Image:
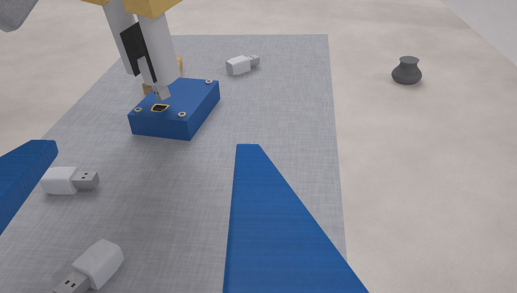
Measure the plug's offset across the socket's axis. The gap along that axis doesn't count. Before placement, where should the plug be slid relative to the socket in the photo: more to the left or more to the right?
It should be slid more to the left.
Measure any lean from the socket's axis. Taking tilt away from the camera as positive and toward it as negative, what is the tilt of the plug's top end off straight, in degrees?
+11°
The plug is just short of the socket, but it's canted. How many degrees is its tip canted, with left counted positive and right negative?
-10°
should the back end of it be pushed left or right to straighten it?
right
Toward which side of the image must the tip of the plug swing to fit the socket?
Left
